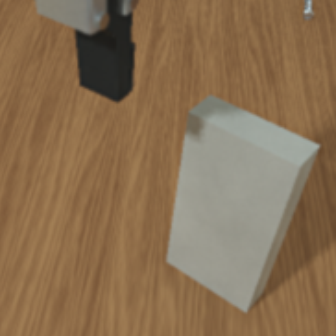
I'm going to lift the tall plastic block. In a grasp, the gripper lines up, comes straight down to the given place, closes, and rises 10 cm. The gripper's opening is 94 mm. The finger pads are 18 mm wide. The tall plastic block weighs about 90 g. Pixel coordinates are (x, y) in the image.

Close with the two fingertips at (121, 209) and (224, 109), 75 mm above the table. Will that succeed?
Yes.
